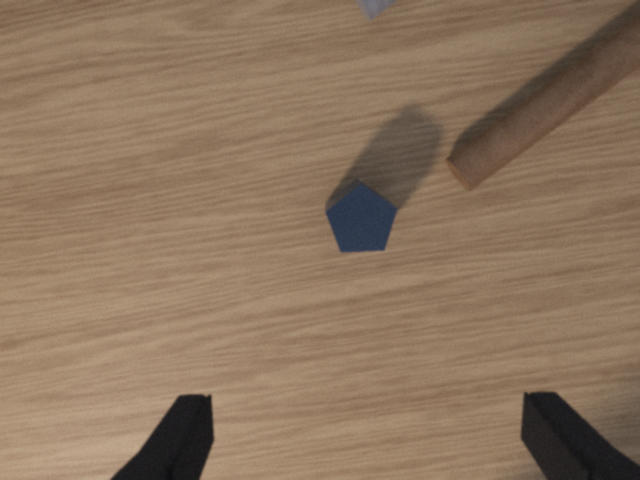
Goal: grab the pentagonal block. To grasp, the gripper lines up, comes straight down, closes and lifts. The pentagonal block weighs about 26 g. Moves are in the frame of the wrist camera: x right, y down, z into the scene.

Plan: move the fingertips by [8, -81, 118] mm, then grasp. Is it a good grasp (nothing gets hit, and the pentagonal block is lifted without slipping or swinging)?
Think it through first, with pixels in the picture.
Open fingertips: [279, 174] and [444, 172]
Their height above the table: 24 mm
Way in: clear.
The fingers overlap it by 10 mm from their tips.
They only catch its edge, so the first finger pushes it aside.
Answer: No.
